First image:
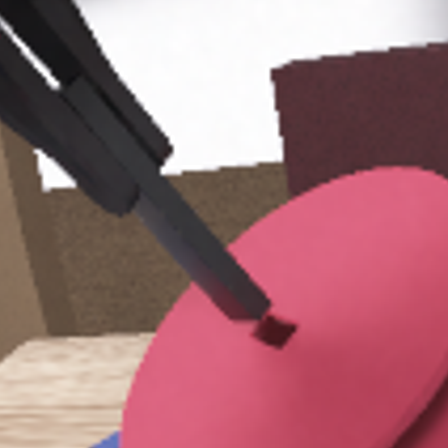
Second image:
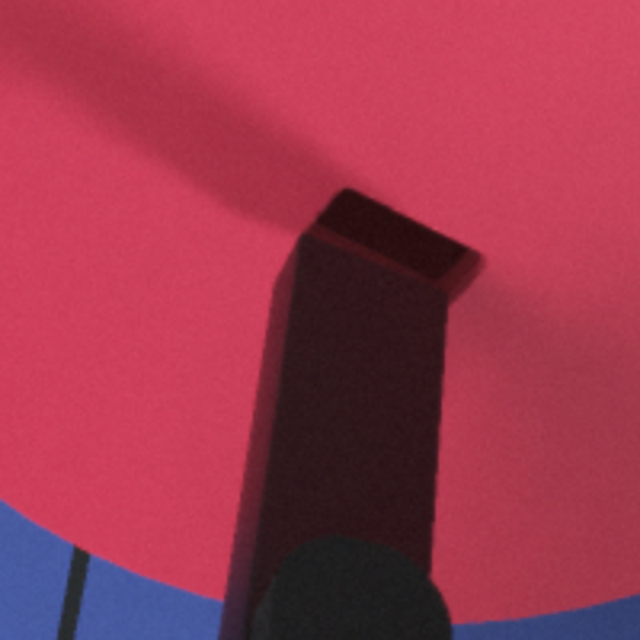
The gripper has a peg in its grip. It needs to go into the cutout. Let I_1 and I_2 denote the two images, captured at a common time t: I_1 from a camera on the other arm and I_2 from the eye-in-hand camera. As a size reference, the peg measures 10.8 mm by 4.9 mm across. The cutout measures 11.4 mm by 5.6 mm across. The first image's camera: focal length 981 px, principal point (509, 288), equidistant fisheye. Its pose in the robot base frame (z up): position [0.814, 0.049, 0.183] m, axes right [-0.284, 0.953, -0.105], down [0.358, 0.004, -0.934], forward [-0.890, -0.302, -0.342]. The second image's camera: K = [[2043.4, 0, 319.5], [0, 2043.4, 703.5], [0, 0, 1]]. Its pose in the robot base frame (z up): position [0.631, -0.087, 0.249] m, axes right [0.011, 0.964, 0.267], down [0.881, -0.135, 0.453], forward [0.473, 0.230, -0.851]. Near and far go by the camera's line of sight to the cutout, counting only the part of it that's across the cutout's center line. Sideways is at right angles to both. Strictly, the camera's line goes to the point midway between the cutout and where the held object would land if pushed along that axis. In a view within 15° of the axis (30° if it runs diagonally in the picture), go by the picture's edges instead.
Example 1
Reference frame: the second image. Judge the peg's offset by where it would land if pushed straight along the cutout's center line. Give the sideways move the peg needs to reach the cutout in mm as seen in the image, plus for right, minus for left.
+2.2 mm
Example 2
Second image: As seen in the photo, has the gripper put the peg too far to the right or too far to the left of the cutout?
It has put it too far to the left.
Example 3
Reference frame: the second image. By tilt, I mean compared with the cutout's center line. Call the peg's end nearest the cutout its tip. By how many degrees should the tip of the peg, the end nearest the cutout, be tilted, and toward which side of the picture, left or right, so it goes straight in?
4° to the left
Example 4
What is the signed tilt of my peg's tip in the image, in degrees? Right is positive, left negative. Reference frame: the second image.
4°
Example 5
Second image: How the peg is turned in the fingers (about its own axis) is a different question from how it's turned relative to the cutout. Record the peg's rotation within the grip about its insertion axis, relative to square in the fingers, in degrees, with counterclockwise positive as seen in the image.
-5°
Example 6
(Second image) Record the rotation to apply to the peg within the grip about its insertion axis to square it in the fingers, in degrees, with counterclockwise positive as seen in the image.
+5°
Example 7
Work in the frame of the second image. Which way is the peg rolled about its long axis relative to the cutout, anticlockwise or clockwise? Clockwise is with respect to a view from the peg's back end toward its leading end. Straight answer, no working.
anticlockwise
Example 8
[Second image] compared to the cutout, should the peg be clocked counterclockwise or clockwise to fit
clockwise
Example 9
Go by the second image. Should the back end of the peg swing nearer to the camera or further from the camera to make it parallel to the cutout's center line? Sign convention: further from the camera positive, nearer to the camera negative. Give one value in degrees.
7
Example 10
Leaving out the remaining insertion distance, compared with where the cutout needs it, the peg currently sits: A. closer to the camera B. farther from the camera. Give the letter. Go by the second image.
A
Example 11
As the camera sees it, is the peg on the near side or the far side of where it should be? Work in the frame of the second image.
the near side
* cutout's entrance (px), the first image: (273, 330)
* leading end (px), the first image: (251, 312)
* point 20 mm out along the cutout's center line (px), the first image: (207, 259)
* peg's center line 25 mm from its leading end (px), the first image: (165, 214)
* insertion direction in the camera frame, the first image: [0.46, 0.64, 0.62]
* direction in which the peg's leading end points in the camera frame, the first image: [0.51, 0.70, 0.51]
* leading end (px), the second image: (361, 287)
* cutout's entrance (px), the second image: (393, 251)
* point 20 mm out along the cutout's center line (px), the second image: (395, 475)
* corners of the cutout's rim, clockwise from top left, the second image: (345, 189), (485, 260), (438, 310), (300, 243)
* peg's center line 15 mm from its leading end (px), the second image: (344, 437)
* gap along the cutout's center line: 4.6 mm
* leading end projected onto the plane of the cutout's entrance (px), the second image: (361, 239)
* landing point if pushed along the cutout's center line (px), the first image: (266, 328)
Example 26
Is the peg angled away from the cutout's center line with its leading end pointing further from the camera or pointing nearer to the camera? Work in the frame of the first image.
nearer
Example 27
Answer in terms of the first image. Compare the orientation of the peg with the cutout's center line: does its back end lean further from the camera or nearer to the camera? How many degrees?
further, 7°
